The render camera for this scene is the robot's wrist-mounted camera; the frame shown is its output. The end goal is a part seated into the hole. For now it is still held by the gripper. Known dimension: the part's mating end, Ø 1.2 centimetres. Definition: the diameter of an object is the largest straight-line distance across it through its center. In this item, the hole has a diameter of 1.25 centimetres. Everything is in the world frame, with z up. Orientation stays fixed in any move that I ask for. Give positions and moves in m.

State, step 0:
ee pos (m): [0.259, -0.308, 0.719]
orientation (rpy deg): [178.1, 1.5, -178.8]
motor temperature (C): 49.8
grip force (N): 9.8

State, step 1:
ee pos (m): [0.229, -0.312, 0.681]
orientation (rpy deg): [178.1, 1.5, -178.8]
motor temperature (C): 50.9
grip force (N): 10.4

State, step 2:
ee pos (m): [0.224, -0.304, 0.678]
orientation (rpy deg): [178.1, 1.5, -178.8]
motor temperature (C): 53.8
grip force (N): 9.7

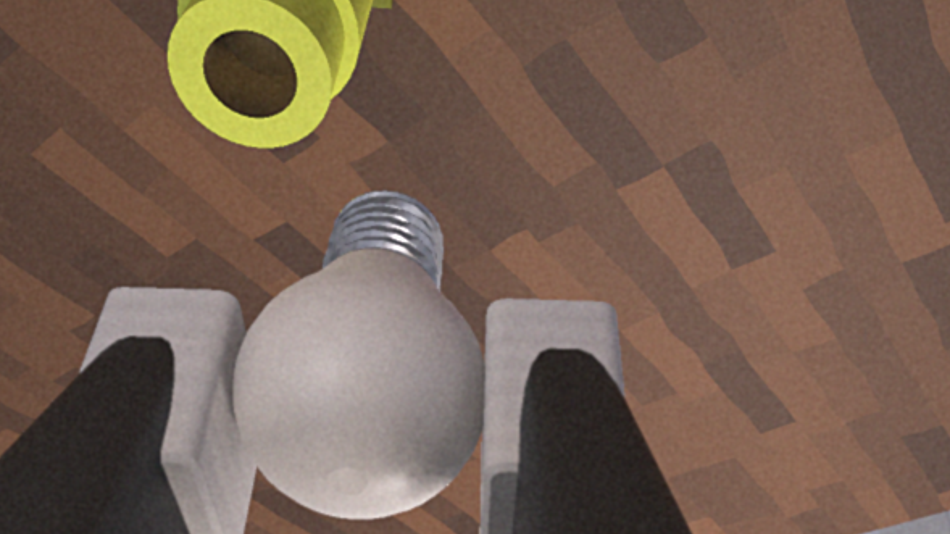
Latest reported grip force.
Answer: 9.7 N
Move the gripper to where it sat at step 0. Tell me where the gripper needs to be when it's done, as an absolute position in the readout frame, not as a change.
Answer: [0.259, -0.308, 0.719]
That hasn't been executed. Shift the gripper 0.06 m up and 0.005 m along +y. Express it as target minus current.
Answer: [0.000, 0.005, 0.060]
